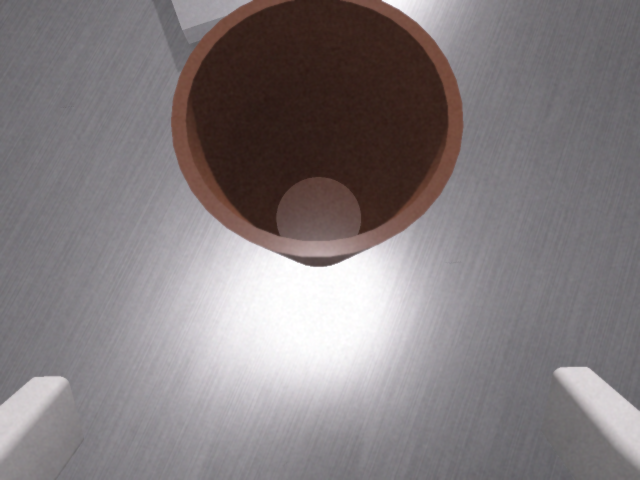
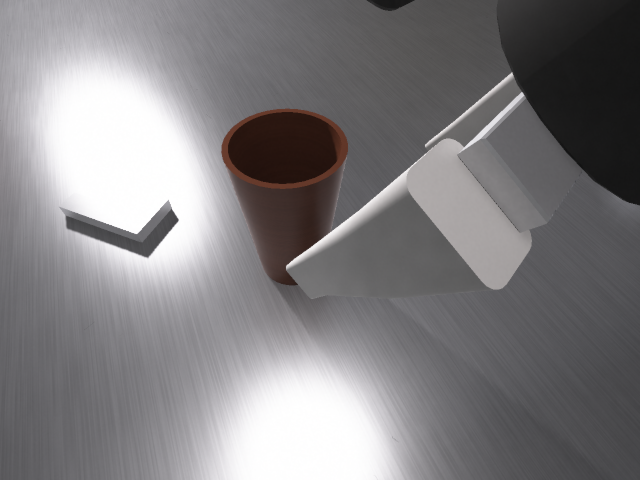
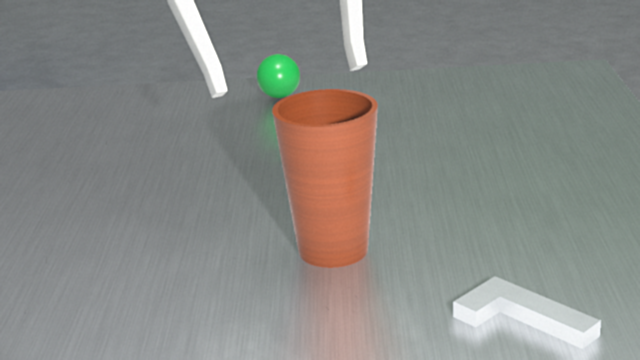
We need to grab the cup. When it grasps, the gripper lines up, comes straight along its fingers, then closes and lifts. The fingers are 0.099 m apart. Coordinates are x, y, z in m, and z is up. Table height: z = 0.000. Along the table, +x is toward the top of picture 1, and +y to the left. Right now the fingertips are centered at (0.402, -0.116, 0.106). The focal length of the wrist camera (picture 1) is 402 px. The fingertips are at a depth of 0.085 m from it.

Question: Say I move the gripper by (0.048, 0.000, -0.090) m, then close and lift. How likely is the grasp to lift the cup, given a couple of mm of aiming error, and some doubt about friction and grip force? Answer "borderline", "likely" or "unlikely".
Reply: borderline
